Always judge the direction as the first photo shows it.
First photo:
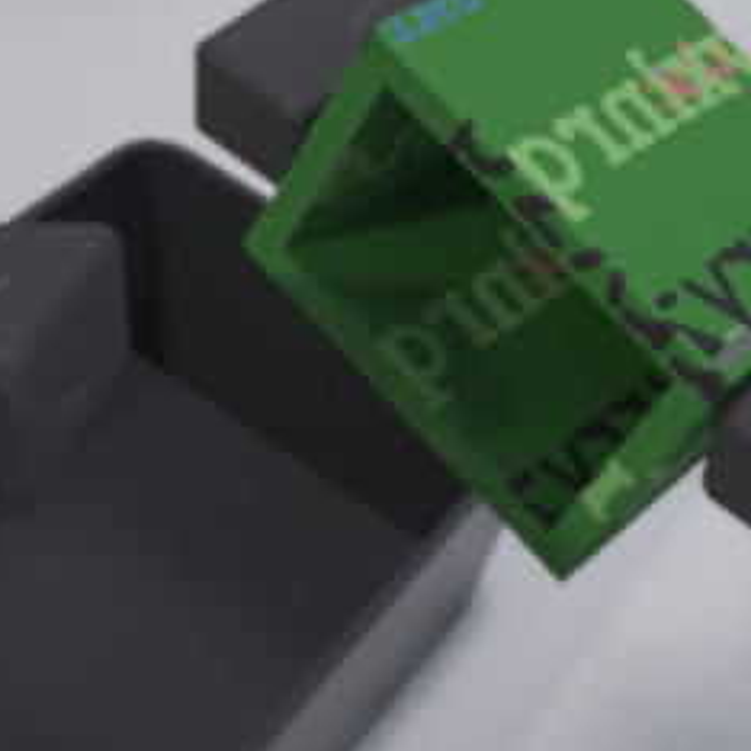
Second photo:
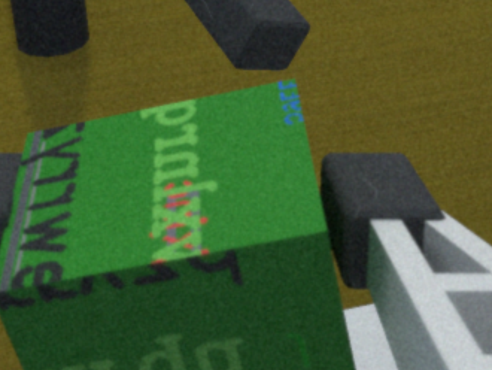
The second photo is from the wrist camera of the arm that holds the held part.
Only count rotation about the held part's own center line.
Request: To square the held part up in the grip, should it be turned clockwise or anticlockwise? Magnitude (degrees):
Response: Anticlockwise, 14°
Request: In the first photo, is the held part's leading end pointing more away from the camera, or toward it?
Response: Toward
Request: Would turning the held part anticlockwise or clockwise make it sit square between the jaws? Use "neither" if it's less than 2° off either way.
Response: Anticlockwise
